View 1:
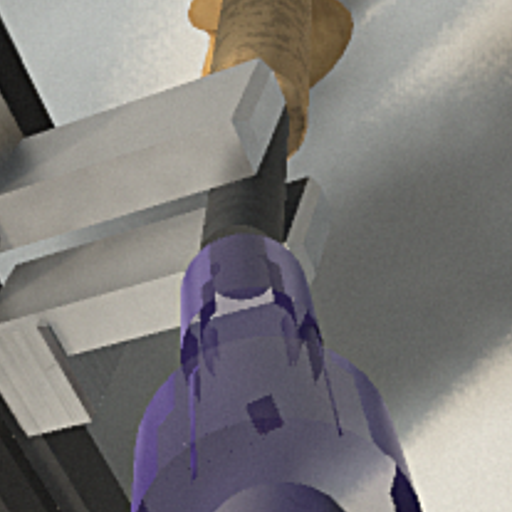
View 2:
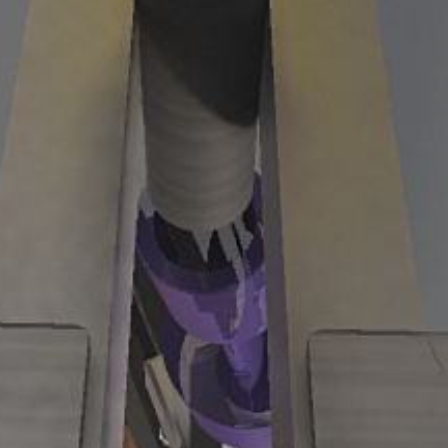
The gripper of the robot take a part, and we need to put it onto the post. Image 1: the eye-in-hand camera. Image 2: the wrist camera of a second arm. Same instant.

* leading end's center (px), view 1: (244, 296)
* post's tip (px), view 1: (239, 263)
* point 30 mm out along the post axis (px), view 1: (226, 388)
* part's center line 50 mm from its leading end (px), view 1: (267, 469)
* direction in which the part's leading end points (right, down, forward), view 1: [-0.04, -0.48, 0.88]
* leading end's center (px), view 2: (204, 220)
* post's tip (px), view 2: (199, 182)
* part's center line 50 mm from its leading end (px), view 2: (248, 339)
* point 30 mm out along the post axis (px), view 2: (198, 310)
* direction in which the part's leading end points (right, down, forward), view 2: [-0.15, -0.54, -0.83]
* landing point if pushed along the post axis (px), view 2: (204, 170)
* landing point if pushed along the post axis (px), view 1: (248, 256)
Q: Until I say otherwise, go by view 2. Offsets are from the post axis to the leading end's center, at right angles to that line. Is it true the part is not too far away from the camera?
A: No
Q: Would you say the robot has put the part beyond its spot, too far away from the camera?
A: Yes
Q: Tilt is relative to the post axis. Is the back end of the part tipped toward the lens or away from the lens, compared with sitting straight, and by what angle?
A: Away from the lens, 9.0°
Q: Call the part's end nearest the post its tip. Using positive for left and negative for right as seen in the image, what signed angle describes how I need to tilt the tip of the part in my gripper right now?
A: -7.6°
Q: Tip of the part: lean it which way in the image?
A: Right
